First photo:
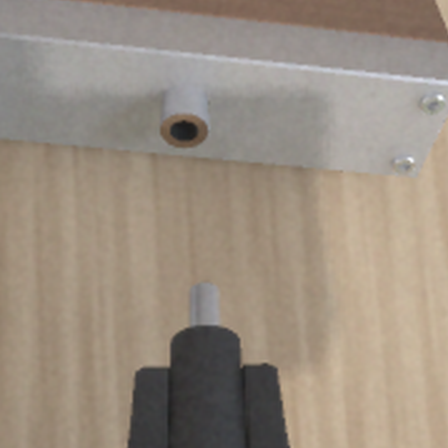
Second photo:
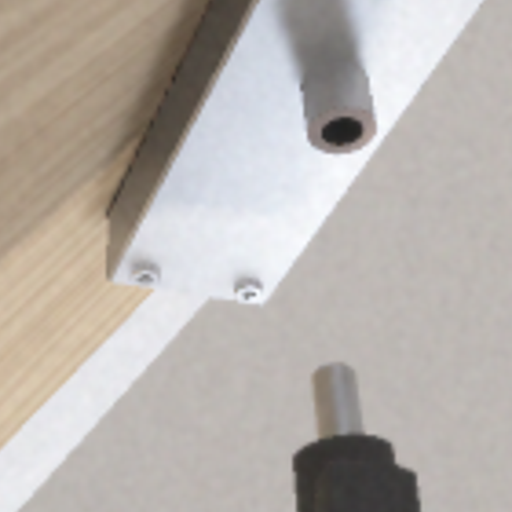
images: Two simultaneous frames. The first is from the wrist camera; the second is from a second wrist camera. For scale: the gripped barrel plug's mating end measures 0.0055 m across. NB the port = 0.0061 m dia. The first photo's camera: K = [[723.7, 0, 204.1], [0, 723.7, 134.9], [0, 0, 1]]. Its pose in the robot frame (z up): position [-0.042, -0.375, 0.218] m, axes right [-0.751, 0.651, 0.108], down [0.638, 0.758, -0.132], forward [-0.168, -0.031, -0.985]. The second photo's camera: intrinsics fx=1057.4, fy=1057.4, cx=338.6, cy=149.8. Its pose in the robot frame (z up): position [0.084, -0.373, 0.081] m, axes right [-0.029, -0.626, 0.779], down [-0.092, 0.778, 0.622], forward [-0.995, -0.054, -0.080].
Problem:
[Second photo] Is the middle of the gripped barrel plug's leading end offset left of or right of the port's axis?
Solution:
Left
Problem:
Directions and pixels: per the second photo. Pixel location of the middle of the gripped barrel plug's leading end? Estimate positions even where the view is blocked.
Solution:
[332, 369]
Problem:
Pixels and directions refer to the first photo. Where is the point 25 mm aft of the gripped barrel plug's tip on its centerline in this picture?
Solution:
[207, 425]
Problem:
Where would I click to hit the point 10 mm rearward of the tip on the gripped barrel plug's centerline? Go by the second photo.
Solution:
[342, 447]
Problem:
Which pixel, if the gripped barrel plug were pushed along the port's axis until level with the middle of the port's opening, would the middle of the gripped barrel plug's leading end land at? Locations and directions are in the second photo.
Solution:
[304, 146]
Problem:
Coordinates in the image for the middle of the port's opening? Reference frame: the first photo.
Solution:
[184, 131]
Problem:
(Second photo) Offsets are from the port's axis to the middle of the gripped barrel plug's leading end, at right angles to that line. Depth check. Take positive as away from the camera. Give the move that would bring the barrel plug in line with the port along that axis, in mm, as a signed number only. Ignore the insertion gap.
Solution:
-2
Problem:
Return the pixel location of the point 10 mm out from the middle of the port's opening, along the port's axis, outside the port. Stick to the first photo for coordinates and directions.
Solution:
[183, 165]
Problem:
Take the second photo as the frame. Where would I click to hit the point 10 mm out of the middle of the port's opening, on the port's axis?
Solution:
[351, 186]
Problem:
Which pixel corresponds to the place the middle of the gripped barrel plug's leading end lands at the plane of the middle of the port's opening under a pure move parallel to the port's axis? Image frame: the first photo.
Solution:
[203, 146]
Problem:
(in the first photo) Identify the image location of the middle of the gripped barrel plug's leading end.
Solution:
[204, 287]
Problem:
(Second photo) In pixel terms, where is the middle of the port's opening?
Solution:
[342, 131]
